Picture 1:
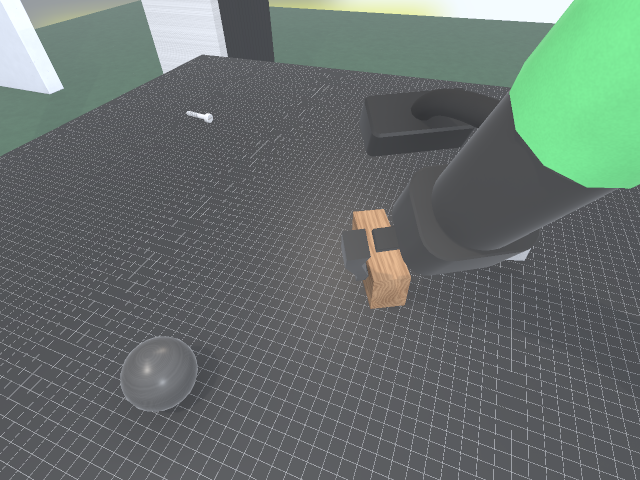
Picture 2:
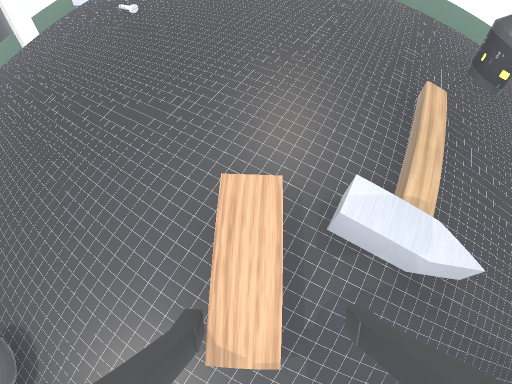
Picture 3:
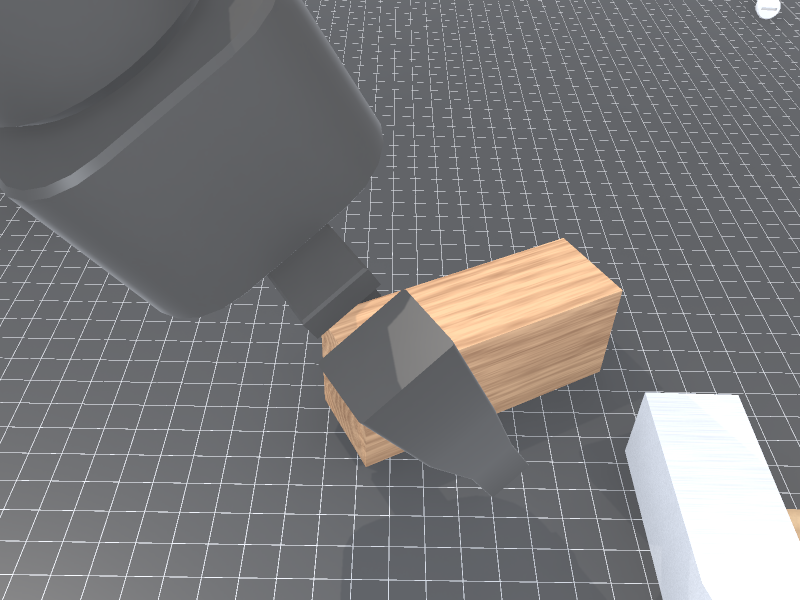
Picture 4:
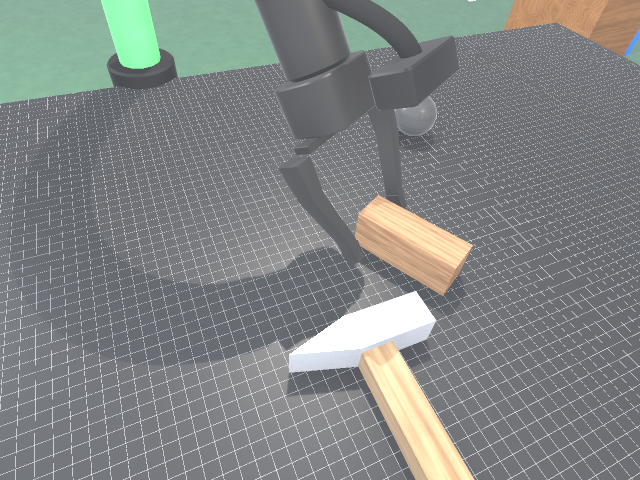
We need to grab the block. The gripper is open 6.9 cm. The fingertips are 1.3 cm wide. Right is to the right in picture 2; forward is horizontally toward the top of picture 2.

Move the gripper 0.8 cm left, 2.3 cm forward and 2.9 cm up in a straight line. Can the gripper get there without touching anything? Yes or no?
Yes
